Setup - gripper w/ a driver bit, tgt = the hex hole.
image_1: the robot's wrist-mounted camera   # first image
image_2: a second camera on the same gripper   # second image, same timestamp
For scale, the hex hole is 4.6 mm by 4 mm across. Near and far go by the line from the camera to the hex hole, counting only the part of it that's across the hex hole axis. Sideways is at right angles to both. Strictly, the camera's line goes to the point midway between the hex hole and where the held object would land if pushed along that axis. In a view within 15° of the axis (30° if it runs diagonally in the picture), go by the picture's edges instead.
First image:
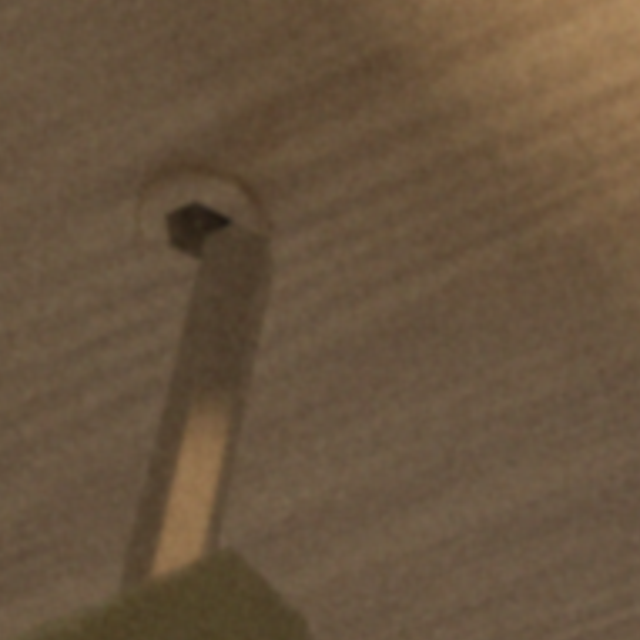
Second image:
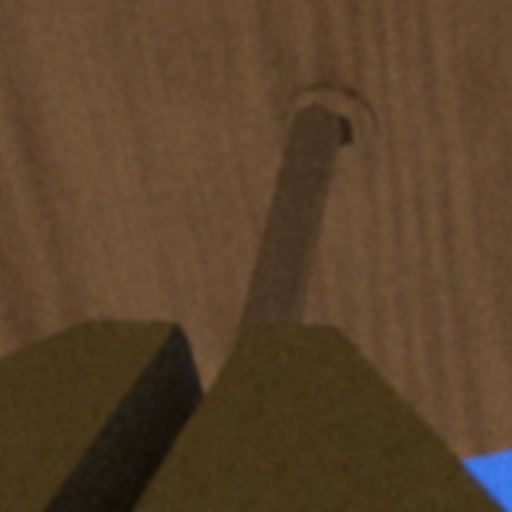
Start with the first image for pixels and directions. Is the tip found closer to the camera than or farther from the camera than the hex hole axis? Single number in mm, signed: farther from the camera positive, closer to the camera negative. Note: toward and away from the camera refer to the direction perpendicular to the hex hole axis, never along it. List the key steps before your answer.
The first image: tip at (240, 249), hex hole at (200, 232)
The second image: tip at (318, 121), hex hole at (329, 129)
Let g be the gap along the axis, d the offset away from the first image's camera, and s the offset to the right in the first image
s ≈ 2.4 mm
In the first image it looks 0.1 mm out along the axis: 0.62 g + 0.78 d - 0.01 s = 0.1
In the second image it looks -1.0 mm across the axis (right is positive): 0.83 d + 0.56 s = -1.0
Solving: g = 3.8 mm, d = -2.8 mm
So: -2.8

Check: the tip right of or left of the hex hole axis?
Right

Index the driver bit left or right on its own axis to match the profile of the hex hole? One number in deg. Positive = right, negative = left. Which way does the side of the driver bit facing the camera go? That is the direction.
2

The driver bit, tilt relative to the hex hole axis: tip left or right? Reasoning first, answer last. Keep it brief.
Tip at (240, 249)
20 mm back along its center line: (187, 482)
If it were straight, that would be at (167, 478)
The difference has a component of 20.3 px right
At about 20.25 px/mm, that's 20.3 / 20.25 = 1.0 mm
Its rear end leans asin(1.0 / 20) = 3° that way, so its tip points left
So: Left
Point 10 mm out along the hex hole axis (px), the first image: (165, 336)
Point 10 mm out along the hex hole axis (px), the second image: (308, 205)
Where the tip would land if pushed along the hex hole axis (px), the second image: (325, 94)
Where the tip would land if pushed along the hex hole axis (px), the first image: (252, 211)
